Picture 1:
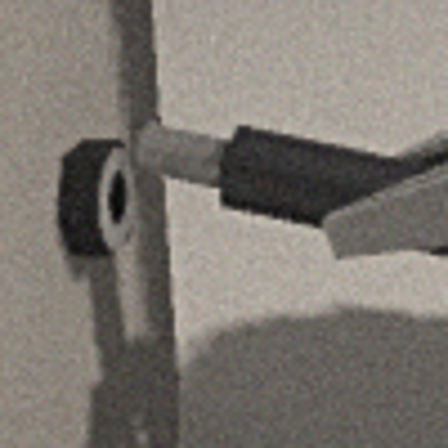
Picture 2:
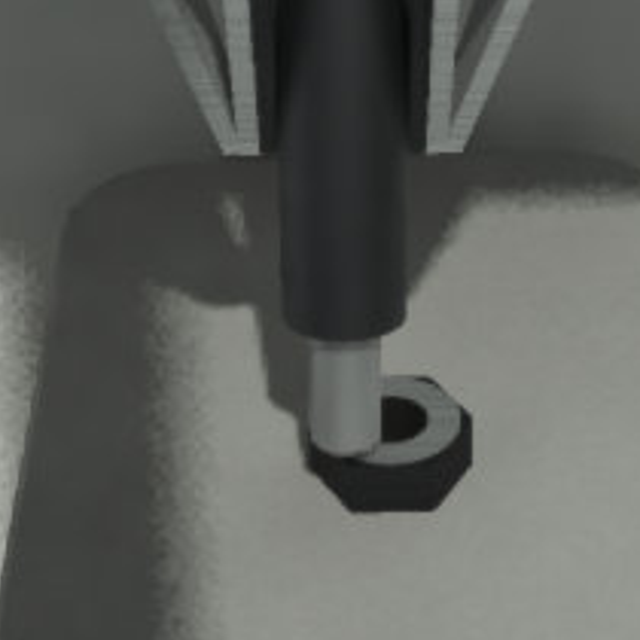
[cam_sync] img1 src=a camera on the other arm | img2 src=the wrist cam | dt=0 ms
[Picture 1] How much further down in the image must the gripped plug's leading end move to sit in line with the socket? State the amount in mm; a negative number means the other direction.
5.8
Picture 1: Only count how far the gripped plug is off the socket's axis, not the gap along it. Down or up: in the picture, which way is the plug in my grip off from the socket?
up
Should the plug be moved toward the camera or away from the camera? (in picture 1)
toward the camera
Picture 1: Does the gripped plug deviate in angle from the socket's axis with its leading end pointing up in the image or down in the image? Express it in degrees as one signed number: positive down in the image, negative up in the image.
-9
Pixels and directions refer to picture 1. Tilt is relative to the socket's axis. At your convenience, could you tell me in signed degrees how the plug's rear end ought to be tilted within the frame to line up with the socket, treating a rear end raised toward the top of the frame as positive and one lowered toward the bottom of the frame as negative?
+9°
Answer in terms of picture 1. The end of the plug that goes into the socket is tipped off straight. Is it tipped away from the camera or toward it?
toward
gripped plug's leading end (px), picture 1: x=138, y=146
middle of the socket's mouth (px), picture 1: x=117, y=198
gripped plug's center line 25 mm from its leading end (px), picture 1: x=358, y=193
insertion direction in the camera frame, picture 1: [-0.97, -0.08, 0.25]
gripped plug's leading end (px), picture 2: x=346, y=444
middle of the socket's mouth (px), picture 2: x=390, y=419
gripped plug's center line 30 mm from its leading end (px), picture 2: x=341, y=62
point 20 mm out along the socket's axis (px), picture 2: x=385, y=202
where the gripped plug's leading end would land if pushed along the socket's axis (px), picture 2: x=346, y=460
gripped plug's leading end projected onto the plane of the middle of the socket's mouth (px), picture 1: x=124, y=145
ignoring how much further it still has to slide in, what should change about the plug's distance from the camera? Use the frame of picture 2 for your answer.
make it farther
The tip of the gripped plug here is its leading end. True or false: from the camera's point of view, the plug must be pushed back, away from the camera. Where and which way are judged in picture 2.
True
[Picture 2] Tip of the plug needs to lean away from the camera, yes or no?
Yes
